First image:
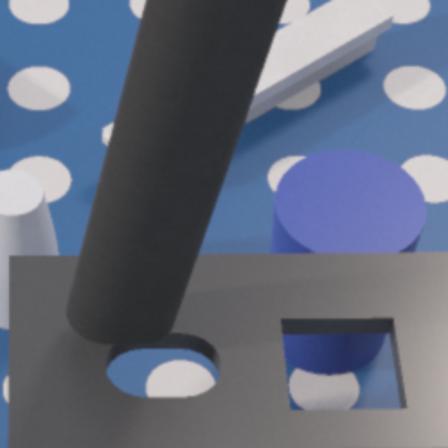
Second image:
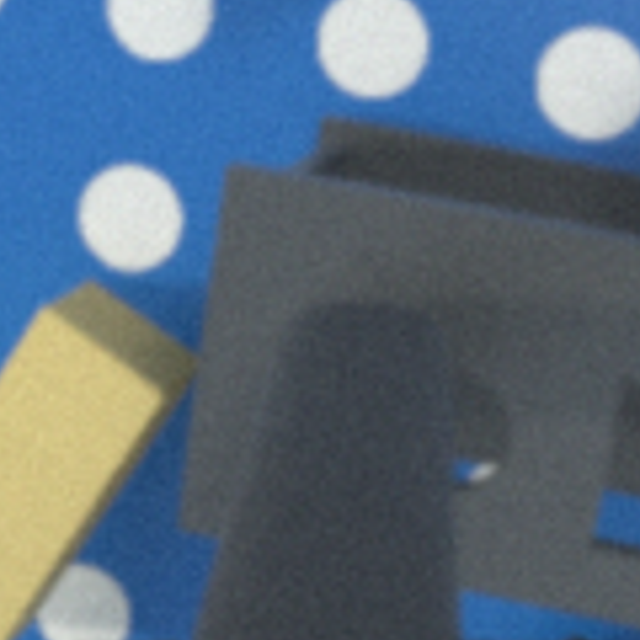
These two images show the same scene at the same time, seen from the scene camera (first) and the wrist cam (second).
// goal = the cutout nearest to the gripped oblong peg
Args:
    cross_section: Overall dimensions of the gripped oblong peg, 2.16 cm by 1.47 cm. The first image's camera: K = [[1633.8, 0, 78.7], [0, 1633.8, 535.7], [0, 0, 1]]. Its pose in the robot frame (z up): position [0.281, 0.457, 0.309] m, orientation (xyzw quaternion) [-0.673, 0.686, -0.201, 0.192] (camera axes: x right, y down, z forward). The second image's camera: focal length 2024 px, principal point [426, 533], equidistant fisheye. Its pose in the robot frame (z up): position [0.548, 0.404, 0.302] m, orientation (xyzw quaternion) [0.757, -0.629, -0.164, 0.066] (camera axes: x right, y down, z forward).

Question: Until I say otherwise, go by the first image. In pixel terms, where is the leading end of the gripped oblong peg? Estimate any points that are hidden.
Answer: [119, 318]
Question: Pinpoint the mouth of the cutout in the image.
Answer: [163, 364]
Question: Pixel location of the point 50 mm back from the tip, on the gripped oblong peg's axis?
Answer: [177, 127]
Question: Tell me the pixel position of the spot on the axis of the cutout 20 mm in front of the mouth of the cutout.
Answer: [169, 296]
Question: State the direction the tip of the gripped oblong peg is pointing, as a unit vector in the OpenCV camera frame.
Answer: [-0.18, 0.53, 0.83]
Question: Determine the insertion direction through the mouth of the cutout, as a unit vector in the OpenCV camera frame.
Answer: [-0.01, 0.53, 0.85]
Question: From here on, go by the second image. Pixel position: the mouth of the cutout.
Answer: [423, 427]
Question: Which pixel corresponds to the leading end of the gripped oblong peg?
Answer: [362, 358]
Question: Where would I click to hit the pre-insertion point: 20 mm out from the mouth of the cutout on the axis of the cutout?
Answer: [394, 471]
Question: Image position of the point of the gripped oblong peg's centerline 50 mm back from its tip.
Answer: [347, 484]
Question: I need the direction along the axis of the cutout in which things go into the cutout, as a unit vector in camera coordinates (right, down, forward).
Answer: [0.17, -0.31, 0.94]
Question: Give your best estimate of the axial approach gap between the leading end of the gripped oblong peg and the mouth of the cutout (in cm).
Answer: 0.40 cm
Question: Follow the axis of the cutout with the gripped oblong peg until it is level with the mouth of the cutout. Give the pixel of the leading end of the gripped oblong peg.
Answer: [368, 351]
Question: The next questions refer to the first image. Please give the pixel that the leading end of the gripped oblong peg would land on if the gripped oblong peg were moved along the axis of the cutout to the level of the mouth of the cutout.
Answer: [118, 331]
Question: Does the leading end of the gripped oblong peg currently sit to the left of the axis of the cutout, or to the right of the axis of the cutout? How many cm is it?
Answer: left, 0.91 cm
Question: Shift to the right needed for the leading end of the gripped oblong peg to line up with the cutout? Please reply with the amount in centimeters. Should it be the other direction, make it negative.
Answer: 0.91
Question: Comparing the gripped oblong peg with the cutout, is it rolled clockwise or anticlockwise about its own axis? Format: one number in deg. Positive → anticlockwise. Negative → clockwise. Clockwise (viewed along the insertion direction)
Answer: 9
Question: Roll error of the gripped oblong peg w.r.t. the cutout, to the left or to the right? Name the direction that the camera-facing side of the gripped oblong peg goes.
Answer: right
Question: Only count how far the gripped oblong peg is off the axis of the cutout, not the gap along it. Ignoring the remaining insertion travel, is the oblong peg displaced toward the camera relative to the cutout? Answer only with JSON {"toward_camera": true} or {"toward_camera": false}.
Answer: {"toward_camera": false}
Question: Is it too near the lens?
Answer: No
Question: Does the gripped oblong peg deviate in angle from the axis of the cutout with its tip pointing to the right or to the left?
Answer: left
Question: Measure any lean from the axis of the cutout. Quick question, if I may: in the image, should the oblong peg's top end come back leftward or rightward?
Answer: It should come back 10° leftward.
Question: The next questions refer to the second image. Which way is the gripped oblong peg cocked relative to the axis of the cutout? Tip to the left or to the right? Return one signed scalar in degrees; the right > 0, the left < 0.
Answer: -10
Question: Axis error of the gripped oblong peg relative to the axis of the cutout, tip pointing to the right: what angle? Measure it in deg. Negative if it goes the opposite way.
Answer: -10
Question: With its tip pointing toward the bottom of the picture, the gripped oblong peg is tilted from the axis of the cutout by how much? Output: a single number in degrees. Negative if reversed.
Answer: -1
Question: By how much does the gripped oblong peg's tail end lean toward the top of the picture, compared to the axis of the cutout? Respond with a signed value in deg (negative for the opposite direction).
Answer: -1
